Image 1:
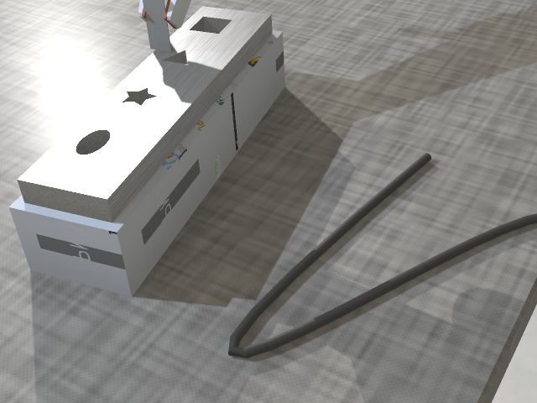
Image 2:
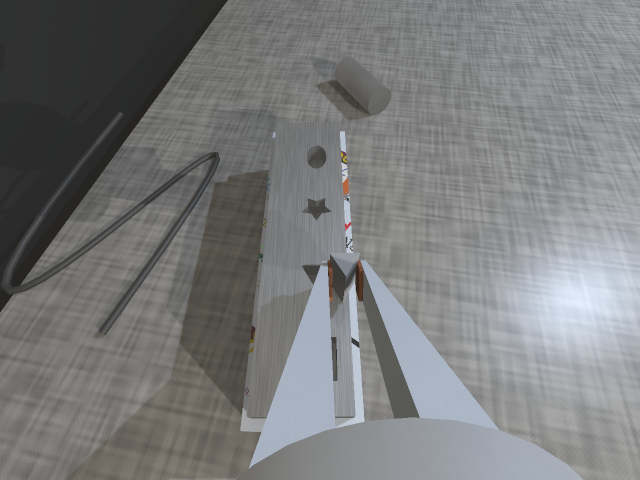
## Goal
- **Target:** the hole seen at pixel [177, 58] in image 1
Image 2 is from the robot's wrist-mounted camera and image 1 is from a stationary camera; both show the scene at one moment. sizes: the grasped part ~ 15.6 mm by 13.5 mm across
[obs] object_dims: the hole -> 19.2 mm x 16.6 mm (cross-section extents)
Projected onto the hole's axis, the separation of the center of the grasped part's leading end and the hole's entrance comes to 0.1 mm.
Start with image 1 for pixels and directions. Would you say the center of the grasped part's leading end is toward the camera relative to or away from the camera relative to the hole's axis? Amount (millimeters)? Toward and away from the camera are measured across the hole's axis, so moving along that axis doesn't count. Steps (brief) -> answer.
Image 1: lower end at (163, 47), hole at (177, 58)
Image 2: lower end at (342, 288), hole at (316, 272)
Let g be the gap along the axis, d the offset away from image 1's camera, and s the offset to the right in image 1
s ≈ -7.8 mm
In image 1 it looks 8.0 mm out along the axis: 0.89 g + 0.45 d = 8.0
In image 2 it looks -10.6 mm out along the axis: 0.44 g - 0.79 d - 0.42 s = -10.6
Solving: g = 0.1 mm, d = 17.6 mm
Final answer: away, 17.6 mm
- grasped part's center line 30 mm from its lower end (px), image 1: (157, 4)
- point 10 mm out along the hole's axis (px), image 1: (175, 43)
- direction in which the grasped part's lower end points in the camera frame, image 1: [0.05, 0.78, 0.62]
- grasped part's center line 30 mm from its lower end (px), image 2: (344, 266)
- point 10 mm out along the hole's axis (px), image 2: (315, 265)
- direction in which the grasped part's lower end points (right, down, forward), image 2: [0.02, 0.53, 0.85]
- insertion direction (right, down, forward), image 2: [0.02, 0.53, 0.85]
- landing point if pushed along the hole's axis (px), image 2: (342, 288)
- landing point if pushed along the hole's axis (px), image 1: (164, 47)
